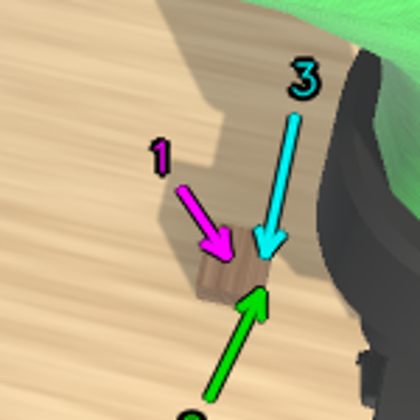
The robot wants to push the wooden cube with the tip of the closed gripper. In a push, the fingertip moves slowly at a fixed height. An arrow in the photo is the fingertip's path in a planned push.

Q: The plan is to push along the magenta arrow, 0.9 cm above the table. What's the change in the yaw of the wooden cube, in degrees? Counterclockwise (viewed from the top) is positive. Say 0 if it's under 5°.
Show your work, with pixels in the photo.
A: The push goes from [182, 190] to [226, 256].
In the photo, it goes mostly down.
The center of mass is at [235, 267].
The push's line passes through the center of mass.
Pushing down, through the center of mass, slides it with almost no turn.
Answer: 0
